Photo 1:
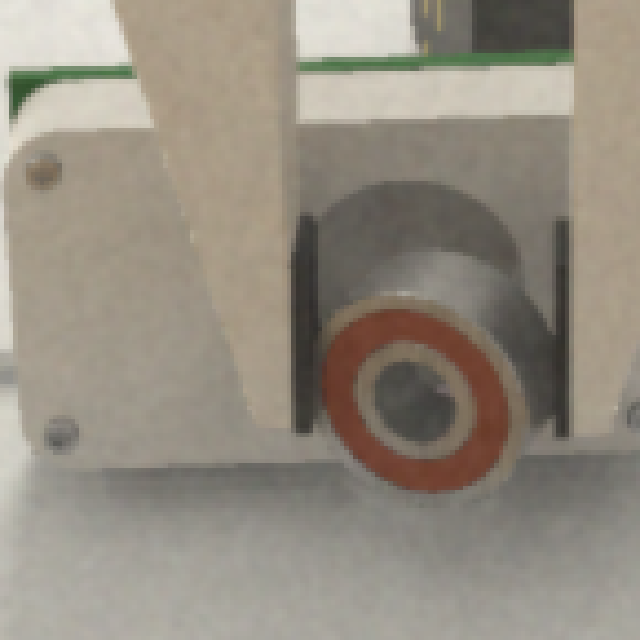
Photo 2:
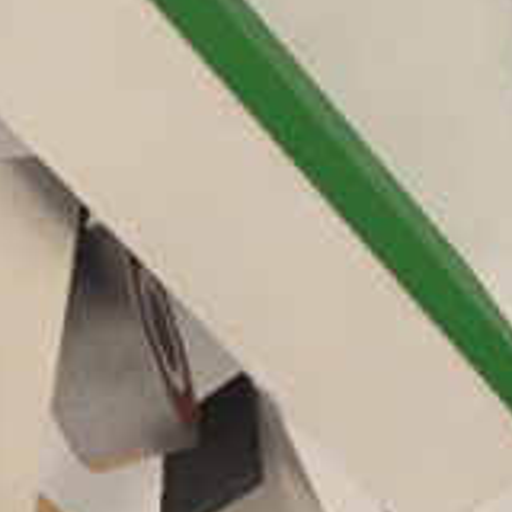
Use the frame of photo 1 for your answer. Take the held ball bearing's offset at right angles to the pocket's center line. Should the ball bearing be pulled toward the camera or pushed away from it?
pulled
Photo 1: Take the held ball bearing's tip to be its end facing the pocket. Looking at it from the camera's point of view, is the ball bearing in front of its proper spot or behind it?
behind
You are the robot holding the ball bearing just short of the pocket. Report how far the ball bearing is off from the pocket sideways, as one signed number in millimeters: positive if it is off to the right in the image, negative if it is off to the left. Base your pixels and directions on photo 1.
+5.1 mm
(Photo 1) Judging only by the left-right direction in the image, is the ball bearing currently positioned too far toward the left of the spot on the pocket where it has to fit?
No
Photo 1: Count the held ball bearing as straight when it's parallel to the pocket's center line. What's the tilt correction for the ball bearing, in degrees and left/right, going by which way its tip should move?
23.2° left
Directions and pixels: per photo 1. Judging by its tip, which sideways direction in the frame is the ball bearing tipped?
Right
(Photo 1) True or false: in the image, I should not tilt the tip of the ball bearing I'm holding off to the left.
False
